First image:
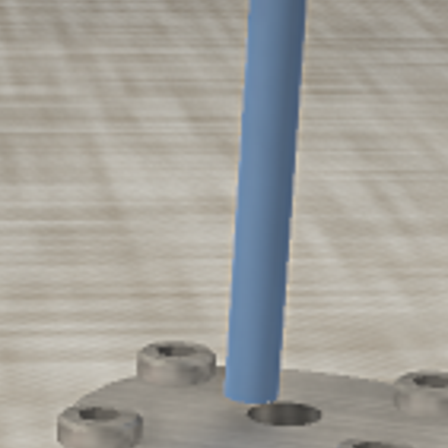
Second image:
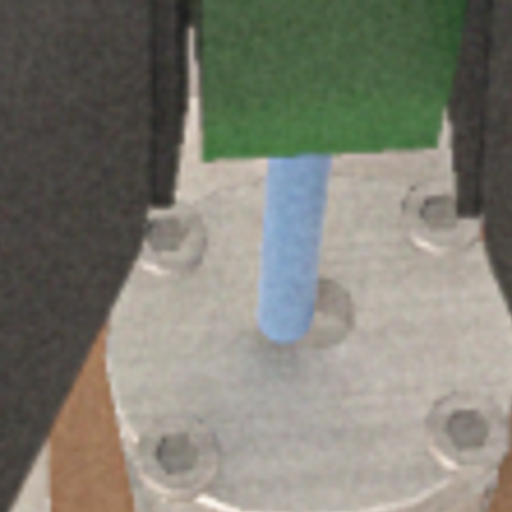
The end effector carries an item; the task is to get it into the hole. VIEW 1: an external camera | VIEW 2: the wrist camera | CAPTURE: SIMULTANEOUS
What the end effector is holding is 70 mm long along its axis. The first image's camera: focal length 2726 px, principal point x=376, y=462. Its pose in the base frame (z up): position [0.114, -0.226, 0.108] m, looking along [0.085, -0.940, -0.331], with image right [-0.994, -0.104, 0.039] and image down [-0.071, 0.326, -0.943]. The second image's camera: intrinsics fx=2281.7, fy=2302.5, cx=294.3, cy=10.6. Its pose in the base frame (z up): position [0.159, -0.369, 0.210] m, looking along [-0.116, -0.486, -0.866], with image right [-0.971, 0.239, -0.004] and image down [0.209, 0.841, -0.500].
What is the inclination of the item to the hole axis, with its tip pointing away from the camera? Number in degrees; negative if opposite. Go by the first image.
+1

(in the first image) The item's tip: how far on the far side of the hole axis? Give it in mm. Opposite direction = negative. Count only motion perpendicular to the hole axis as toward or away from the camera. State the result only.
0

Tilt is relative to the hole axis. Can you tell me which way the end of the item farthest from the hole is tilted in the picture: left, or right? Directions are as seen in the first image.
Right

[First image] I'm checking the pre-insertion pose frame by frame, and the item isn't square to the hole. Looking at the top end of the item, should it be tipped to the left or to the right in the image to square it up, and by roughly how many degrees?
To the left, about 2°

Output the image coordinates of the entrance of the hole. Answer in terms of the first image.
x=284, y=414

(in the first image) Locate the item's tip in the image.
x=251, y=394

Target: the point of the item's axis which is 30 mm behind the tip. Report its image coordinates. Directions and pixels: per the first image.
x=275, y=36

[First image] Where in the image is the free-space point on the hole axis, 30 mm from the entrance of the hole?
x=295, y=55

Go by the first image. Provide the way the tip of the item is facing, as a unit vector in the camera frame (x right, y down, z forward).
[-0.08, 0.93, 0.35]

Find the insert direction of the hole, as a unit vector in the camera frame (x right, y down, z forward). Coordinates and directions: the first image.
[-0.04, 0.94, 0.33]

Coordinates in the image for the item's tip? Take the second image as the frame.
x=284, y=316

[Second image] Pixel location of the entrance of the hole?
x=317, y=313

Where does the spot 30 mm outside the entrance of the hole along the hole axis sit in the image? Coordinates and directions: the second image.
x=319, y=146

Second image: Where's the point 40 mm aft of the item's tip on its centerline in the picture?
x=307, y=80

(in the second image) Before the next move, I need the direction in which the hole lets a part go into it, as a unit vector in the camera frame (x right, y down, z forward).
[0.00, 0.50, 0.87]

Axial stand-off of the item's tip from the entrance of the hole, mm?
2 mm

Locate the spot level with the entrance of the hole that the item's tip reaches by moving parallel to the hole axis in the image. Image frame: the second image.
x=284, y=323

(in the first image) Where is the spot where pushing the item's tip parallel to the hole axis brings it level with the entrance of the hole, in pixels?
x=250, y=412

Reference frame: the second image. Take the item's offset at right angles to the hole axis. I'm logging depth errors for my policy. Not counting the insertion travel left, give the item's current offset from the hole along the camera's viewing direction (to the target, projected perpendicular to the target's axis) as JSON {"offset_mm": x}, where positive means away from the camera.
{"offset_mm": -1}
